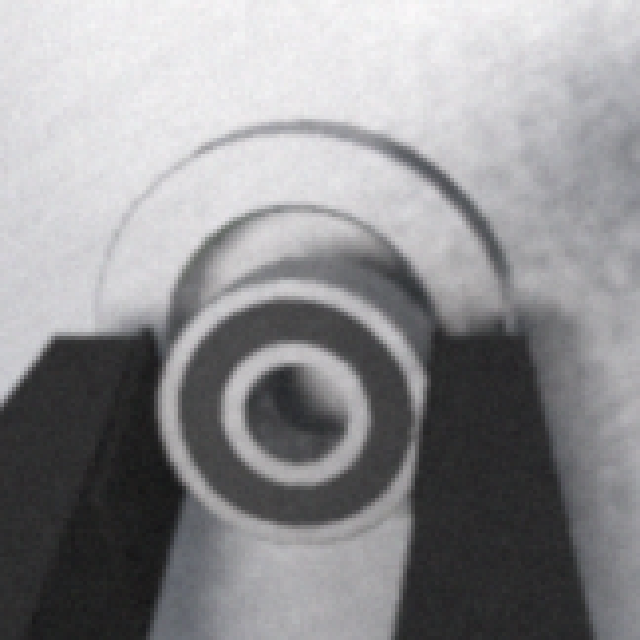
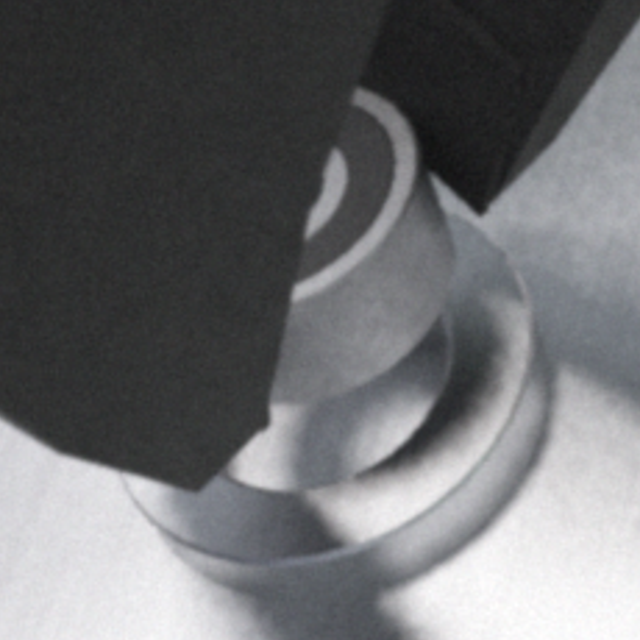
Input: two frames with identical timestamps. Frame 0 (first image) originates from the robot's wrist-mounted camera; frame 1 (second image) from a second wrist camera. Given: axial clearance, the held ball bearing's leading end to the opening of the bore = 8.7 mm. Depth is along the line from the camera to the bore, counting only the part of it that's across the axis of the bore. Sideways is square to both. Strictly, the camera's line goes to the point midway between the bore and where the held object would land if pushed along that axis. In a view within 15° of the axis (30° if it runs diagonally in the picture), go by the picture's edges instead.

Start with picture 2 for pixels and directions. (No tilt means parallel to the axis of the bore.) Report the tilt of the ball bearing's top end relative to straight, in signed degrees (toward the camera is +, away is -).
-2°
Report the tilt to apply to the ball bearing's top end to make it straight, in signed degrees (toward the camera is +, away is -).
+2°
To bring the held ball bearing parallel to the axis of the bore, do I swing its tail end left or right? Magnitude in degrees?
1° right
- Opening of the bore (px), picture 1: (303,340)
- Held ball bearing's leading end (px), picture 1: (317,385)
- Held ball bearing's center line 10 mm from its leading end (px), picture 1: (296,414)
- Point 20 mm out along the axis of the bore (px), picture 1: (257,401)
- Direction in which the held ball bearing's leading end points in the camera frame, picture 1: [0.00, -0.28, 0.96]
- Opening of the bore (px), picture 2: (311,367)
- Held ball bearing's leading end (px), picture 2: (315,287)
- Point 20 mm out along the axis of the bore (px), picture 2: (223,201)
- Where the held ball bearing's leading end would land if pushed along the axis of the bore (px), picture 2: (348,355)
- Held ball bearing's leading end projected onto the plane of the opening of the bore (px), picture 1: (334,360)
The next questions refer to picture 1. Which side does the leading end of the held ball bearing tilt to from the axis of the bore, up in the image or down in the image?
Down
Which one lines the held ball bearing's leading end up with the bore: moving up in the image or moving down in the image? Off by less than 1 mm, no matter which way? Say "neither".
Up
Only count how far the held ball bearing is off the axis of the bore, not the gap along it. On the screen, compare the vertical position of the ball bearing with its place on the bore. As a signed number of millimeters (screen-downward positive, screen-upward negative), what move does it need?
-1.8 mm
